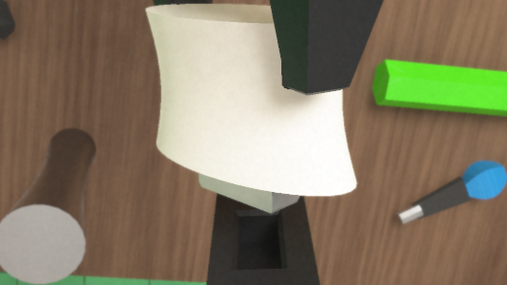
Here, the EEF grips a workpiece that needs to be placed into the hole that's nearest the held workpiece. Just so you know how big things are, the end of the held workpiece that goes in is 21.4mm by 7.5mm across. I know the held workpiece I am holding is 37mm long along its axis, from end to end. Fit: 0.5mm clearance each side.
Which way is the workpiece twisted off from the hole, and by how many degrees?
Counterclockwise, 43.9°

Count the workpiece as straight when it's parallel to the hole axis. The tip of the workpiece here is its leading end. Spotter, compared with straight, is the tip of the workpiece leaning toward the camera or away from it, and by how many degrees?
Toward the camera, 2.9°

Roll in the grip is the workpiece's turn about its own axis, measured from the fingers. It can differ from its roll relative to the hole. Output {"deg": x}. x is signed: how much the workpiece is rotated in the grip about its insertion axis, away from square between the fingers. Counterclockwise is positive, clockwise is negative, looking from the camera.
{"deg": 17.7}

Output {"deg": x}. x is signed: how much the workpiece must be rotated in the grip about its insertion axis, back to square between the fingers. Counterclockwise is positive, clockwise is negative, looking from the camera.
{"deg": -17.7}

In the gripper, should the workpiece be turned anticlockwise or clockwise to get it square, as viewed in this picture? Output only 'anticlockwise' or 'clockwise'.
clockwise

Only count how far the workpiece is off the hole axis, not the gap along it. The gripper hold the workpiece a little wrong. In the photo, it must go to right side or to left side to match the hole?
Right side

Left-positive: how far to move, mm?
-1.9 mm
